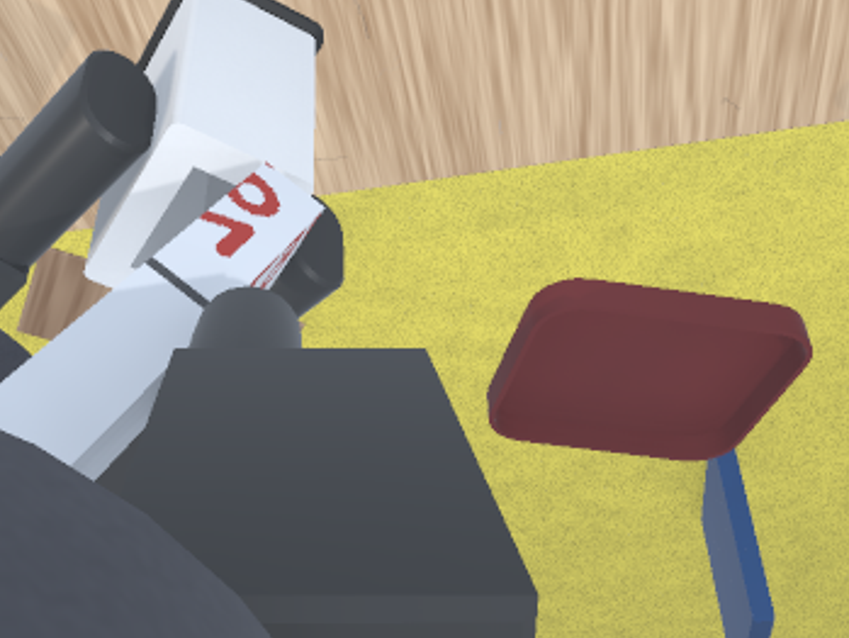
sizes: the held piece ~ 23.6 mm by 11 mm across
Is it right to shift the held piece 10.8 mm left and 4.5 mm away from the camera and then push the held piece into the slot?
No. Swing the held piece's tail end 25° right and 13° away from the camera, pivoting on its tip. Twist it 3° clockwise, as seen from its tail end. Then make that move, and push it straight in.
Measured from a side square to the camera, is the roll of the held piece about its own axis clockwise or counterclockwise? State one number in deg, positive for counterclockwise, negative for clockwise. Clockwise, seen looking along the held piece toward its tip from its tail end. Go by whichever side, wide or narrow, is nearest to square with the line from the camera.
+11
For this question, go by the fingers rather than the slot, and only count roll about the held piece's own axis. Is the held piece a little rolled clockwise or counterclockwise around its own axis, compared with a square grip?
clockwise
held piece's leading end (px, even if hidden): (262, 236)
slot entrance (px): (194, 233)
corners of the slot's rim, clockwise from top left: (193, 166), (262, 197), (194, 292), (129, 266)
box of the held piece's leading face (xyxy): [210, 167, 319, 299]
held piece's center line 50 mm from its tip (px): (80, 411)
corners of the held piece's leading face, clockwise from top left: (270, 167), (319, 205), (255, 299), (210, 264)
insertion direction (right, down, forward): [0.02, -0.75, 0.66]
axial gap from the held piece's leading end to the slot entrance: 4.1 mm
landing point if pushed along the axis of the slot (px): (263, 219)
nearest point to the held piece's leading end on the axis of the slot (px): (191, 250)
